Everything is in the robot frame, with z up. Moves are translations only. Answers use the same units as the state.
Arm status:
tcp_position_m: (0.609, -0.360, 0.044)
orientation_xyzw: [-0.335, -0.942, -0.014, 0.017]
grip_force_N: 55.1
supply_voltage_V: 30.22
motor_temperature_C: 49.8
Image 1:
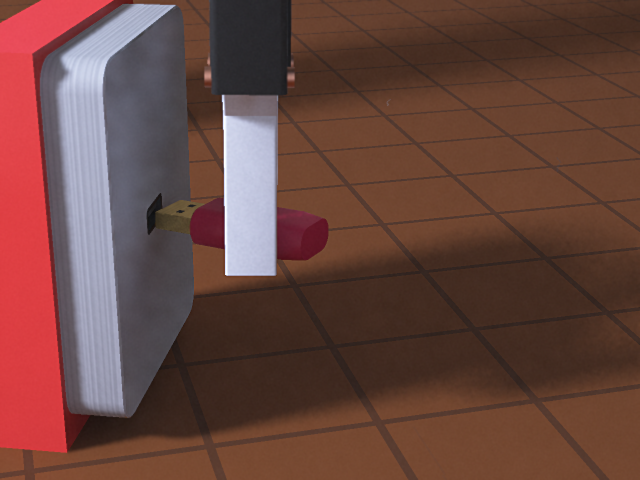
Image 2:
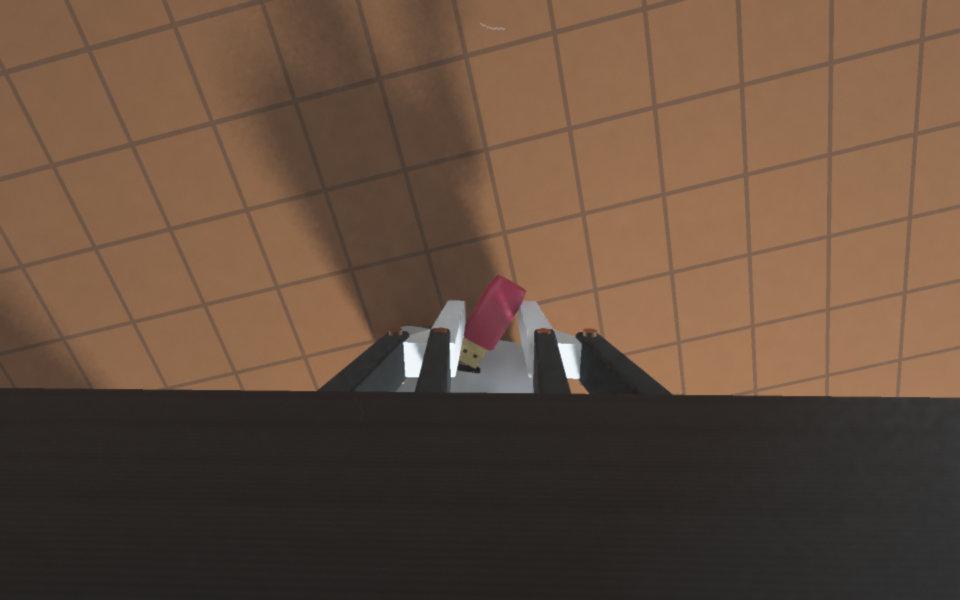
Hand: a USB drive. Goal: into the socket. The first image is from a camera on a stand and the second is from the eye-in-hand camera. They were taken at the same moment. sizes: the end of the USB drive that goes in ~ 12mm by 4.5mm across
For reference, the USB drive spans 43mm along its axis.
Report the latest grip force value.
55.1 N

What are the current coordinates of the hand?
(0.609, -0.360, 0.044)
